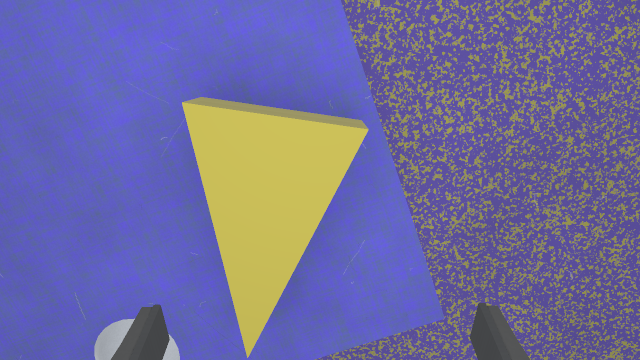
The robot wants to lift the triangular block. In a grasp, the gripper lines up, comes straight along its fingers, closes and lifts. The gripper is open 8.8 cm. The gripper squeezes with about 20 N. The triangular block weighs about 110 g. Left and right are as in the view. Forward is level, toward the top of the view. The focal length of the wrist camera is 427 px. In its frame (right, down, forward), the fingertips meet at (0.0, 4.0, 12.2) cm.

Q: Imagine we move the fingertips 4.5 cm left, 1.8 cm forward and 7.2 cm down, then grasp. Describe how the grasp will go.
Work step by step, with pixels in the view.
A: Open fingertips: (114, 189) and (316, 189)
Their height above the table: 1.8 cm
Way in: a finger hits the triangular block at (317, 218).
Answer: A finger hits the triangular block on the way in.
